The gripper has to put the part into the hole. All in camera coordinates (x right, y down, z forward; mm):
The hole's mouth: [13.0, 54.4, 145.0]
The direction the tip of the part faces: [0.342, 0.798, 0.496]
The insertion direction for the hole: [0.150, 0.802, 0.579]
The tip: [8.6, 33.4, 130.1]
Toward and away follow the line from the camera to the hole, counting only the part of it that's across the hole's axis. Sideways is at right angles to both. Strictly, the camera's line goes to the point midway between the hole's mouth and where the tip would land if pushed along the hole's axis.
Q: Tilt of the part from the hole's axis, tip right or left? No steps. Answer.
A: Right
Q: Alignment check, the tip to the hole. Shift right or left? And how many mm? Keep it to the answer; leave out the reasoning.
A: 0.5 mm right
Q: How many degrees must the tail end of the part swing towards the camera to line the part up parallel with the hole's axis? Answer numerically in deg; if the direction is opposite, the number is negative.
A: 5
